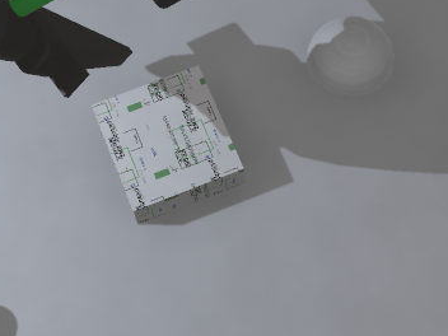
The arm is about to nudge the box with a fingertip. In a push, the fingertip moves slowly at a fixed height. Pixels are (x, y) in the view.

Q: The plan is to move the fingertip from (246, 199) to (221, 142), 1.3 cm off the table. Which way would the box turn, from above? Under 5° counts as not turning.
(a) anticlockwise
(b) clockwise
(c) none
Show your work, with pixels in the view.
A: In the view, it goes mostly up.
The center of mass is at (168, 144).
The push's line passes right of the center of mass.
Pushing up, right of the center of mass, turns it counterclockwise.
Answer: a
